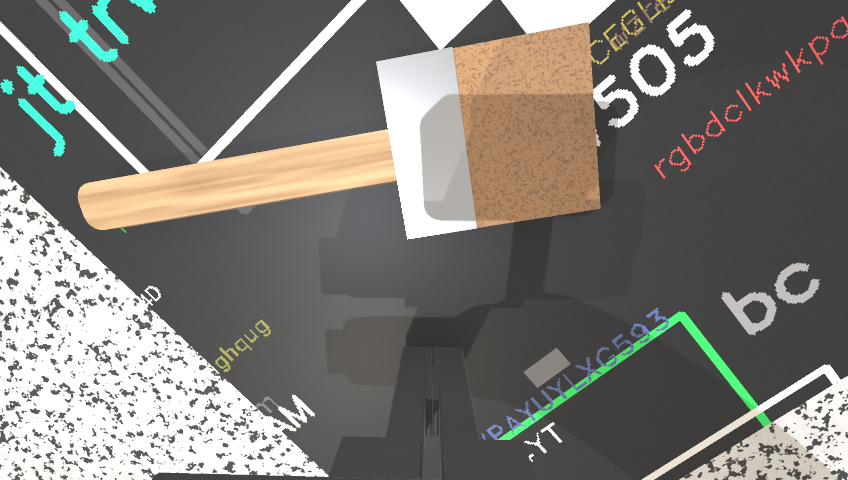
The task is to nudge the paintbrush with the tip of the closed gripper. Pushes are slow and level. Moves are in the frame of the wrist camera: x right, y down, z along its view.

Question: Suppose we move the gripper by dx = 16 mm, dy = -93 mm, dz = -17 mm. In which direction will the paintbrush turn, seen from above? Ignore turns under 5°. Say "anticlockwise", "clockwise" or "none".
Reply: anticlockwise

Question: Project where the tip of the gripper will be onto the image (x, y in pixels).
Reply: [475, 131]

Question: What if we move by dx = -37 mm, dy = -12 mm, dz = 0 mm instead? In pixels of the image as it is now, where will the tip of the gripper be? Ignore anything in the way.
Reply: [345, 334]

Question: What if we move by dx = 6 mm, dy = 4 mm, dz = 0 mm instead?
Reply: [446, 371]

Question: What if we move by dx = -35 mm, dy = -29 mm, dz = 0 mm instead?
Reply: [349, 294]
